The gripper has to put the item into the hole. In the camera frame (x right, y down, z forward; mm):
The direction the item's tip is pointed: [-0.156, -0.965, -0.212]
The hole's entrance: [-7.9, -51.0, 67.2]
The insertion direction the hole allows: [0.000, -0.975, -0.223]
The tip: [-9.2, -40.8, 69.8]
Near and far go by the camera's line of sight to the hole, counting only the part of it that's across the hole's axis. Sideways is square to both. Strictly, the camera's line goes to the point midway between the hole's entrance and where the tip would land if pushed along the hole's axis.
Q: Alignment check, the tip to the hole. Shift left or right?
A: Right
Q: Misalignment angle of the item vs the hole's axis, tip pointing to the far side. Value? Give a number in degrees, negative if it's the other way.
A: 1
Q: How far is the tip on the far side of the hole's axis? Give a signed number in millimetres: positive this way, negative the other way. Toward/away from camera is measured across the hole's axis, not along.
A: 0.4
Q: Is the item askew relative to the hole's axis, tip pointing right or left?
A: Left
